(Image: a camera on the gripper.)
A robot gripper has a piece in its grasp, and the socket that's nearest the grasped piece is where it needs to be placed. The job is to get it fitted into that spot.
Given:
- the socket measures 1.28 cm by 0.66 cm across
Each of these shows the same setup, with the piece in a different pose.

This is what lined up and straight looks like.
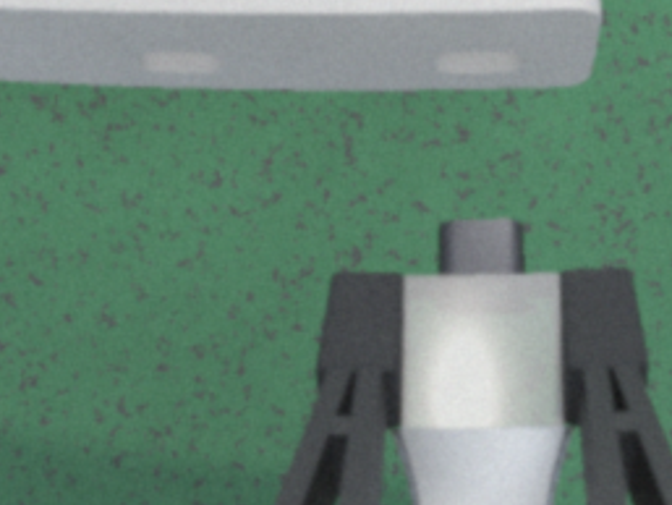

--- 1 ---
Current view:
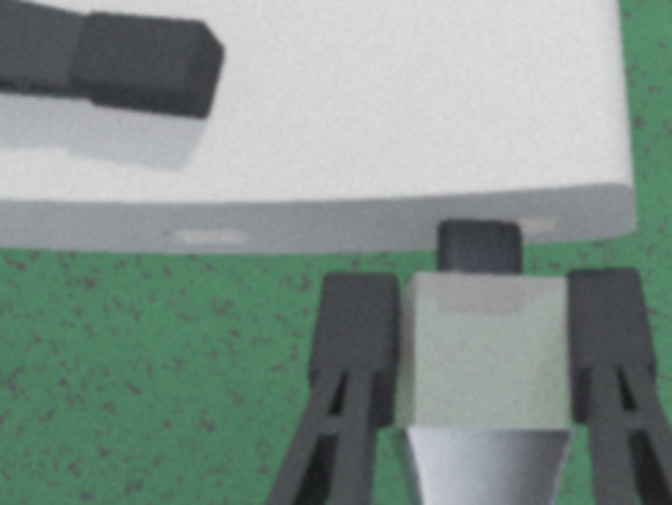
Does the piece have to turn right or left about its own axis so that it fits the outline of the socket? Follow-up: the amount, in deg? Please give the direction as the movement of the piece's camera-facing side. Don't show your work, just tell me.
Left, 22 deg
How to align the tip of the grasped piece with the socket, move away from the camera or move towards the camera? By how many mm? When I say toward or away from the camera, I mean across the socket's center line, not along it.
Away, 2 mm
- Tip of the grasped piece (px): (479, 224)
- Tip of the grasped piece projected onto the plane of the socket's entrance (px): (479, 223)

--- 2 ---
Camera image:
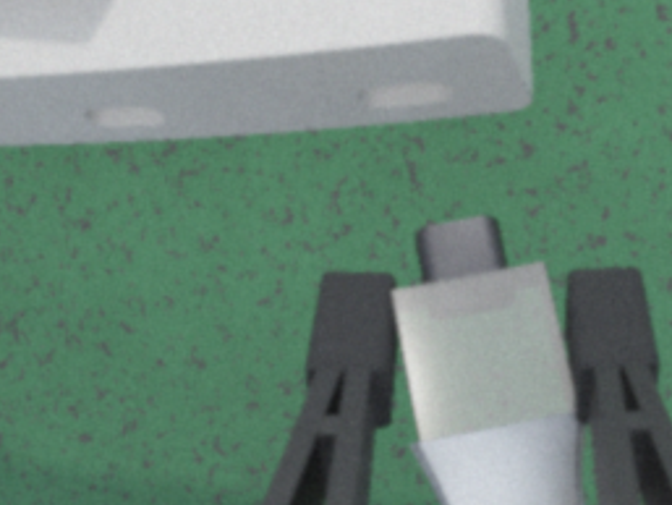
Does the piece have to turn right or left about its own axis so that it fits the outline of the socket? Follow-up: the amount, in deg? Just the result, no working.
Left, 13 deg
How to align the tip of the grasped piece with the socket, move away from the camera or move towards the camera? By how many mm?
Towards, 5 mm
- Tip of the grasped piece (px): (455, 226)
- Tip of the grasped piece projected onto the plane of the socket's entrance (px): (455, 108)

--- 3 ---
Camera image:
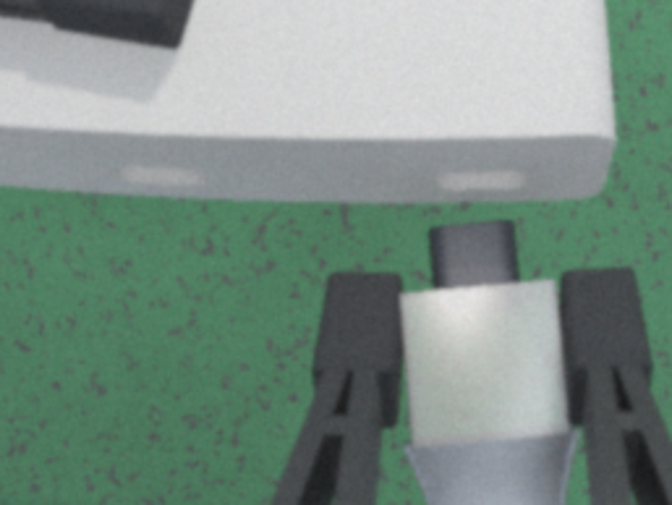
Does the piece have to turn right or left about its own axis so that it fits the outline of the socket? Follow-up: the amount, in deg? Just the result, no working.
0 deg
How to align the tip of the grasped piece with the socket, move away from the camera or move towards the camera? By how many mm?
Towards, 1 mm
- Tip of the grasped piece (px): (470, 224)
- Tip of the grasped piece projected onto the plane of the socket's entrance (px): (470, 183)

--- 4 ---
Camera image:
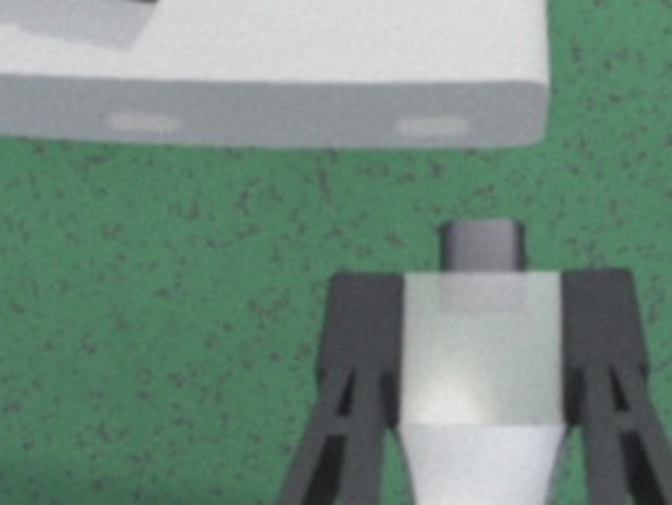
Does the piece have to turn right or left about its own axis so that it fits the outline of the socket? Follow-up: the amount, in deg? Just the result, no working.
0 deg
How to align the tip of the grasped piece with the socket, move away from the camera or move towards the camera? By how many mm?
Away, 6 mm
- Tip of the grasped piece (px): (482, 225)
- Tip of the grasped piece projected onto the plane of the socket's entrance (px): (481, 108)

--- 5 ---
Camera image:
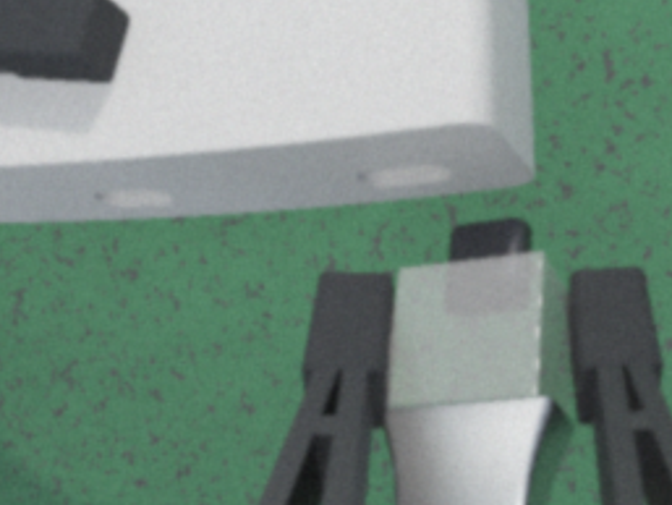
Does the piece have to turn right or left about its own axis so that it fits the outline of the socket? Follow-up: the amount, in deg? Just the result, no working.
Right, 2 deg
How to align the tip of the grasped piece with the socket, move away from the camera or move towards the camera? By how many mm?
Towards, 4 mm
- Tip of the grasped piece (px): (491, 229)
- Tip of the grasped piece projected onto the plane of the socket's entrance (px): (490, 185)

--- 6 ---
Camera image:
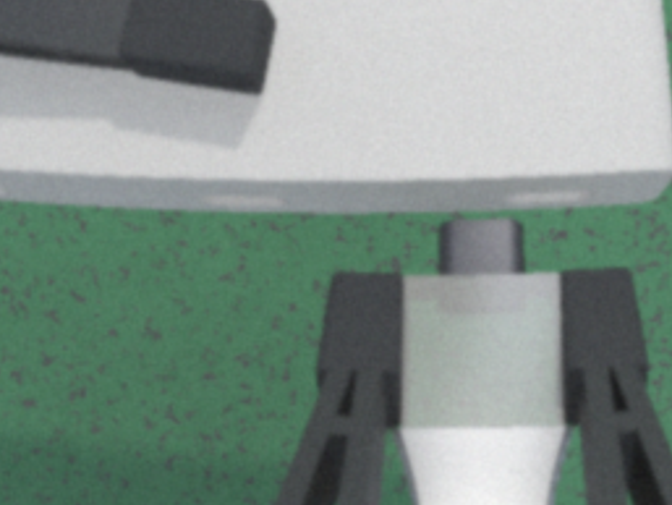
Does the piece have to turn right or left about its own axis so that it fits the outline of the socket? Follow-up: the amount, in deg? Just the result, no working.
0 deg
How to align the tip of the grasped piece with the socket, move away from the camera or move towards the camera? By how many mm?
Away, 9 mm
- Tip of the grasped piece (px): (480, 224)
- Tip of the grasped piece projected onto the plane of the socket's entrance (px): (479, 187)

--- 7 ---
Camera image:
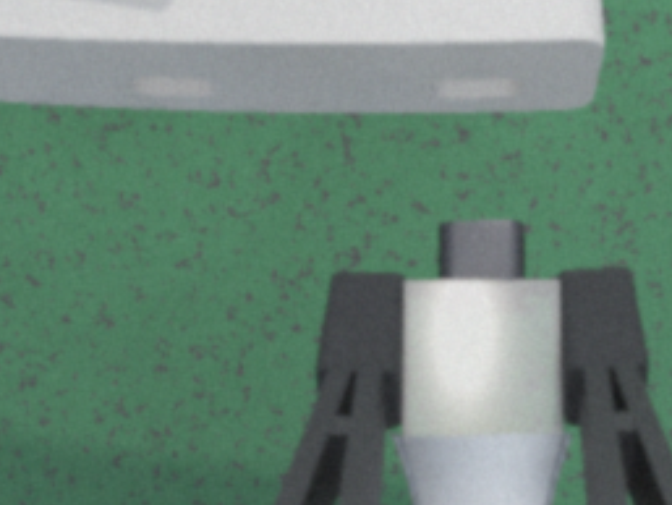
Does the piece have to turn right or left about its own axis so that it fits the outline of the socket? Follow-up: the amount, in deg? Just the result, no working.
0 deg
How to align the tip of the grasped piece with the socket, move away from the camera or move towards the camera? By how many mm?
0 mm
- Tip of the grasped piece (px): (481, 224)
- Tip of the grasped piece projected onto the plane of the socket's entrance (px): (479, 88)
